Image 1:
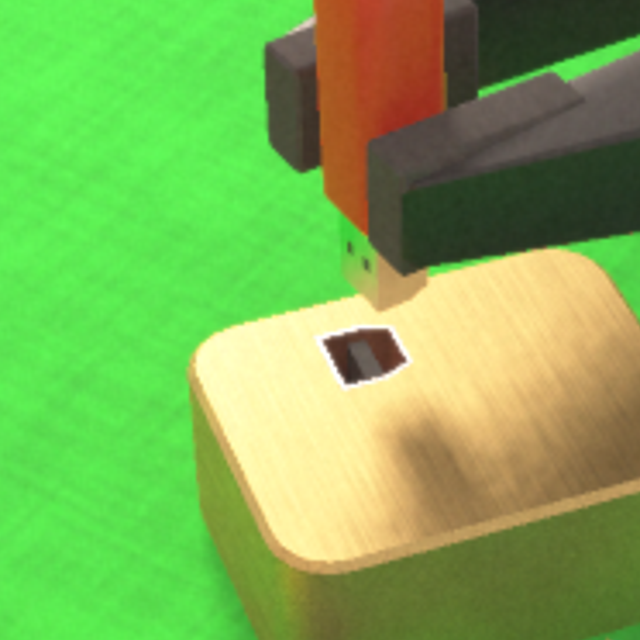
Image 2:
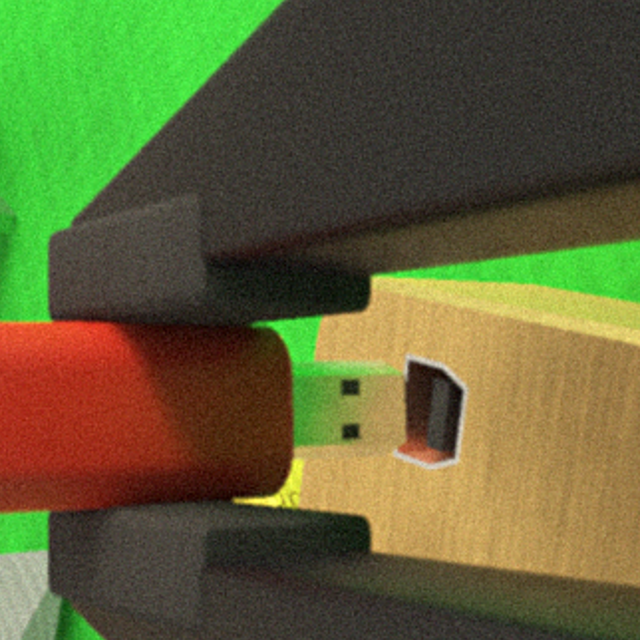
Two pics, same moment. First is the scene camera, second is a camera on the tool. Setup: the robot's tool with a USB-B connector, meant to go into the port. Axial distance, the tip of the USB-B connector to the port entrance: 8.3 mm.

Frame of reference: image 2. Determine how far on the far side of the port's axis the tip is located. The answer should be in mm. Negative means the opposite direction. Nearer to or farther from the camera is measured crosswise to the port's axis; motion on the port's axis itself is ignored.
-3.6
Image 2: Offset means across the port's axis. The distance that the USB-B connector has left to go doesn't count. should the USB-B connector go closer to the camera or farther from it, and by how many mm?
farther from the camera, 3.6 mm
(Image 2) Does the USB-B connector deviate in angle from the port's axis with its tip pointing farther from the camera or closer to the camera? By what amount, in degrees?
0.8 degrees closer
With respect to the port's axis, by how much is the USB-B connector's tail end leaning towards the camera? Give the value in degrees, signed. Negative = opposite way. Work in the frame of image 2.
-0.8
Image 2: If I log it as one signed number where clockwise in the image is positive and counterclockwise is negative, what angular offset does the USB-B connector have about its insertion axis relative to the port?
-11.8°
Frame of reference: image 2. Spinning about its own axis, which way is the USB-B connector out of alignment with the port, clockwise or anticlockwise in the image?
It's out anticlockwise.
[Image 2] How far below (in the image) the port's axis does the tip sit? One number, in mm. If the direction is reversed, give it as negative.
-0.6
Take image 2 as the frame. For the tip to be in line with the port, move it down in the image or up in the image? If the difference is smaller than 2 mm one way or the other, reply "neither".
neither
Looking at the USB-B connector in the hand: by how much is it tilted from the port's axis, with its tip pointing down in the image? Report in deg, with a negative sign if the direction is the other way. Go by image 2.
-0.6
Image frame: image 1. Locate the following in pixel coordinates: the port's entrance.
(365, 354)
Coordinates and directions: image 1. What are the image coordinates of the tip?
(387, 284)
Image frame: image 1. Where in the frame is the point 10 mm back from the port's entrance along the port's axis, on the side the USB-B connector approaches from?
(363, 286)
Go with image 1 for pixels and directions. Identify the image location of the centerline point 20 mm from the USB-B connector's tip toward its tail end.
(382, 143)
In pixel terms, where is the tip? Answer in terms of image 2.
(380, 408)
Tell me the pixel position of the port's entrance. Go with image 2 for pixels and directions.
(430, 414)
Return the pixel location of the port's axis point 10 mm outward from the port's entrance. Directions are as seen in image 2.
(339, 416)
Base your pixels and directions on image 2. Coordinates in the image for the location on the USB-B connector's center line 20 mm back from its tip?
(171, 413)
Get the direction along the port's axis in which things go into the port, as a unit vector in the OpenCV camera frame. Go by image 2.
[0.87, -0.01, 0.48]
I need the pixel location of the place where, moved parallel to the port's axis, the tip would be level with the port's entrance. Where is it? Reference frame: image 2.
(457, 407)
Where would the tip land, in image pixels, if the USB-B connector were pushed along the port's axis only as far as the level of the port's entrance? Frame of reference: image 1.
(389, 339)
